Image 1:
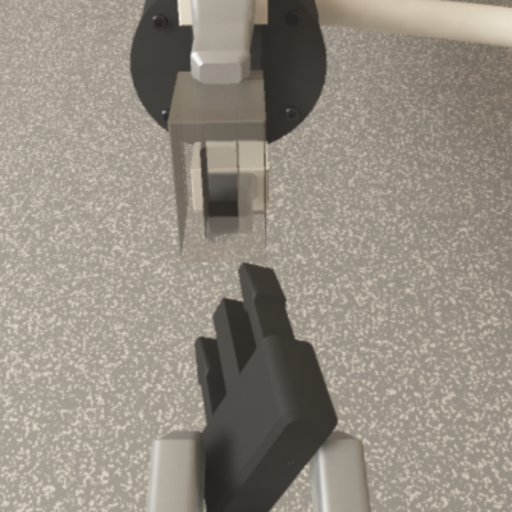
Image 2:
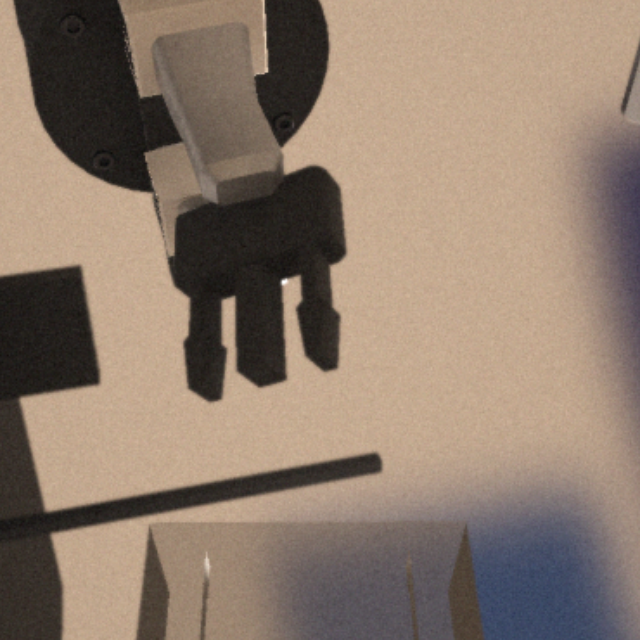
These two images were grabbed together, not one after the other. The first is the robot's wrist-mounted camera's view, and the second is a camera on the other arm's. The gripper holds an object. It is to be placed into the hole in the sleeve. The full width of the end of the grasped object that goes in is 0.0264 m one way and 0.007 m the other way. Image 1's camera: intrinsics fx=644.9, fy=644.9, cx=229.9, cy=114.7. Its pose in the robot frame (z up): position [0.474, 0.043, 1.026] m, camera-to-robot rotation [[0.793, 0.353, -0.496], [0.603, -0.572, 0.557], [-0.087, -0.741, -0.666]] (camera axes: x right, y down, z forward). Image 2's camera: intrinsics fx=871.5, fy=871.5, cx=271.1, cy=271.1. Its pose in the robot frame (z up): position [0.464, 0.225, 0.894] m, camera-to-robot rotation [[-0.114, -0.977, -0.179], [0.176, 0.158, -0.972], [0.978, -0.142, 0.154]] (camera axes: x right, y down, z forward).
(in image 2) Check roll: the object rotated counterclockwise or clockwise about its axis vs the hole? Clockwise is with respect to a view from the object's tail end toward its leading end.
Clockwise
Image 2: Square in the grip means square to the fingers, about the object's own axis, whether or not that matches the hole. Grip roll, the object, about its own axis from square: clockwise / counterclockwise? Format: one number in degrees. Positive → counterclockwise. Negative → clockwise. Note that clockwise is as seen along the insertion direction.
-27
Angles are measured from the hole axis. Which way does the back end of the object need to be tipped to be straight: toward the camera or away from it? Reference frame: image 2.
The back end needs to be tipped away from the camera.
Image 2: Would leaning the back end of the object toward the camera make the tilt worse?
Yes
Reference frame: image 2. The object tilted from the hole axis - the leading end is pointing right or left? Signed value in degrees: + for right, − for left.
3
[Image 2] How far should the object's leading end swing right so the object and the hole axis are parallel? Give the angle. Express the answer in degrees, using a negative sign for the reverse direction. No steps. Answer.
-3
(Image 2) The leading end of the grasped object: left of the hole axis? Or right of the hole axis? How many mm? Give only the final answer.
Left, 7 mm
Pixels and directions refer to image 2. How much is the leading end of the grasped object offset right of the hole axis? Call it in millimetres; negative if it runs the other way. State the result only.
-7
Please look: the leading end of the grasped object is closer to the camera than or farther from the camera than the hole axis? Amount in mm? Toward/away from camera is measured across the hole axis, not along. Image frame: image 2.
Closer, 3 mm
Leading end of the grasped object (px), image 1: [232, 307]
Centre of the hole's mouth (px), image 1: [220, 197]
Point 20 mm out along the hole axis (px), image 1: [217, 255]
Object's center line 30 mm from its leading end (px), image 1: [264, 449]
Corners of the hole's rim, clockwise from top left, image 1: [199, 147], [236, 146], [239, 242], [205, 243]
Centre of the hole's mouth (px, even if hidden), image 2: [307, 557]
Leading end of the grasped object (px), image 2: [261, 378]
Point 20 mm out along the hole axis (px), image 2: [305, 432]
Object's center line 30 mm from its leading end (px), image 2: [256, 223]
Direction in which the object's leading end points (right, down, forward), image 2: [0.03, 0.84, -0.54]
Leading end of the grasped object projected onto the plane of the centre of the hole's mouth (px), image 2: [257, 546]
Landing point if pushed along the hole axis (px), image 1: [234, 219]
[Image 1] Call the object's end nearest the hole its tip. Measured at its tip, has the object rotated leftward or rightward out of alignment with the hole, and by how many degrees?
Leftward, 11°
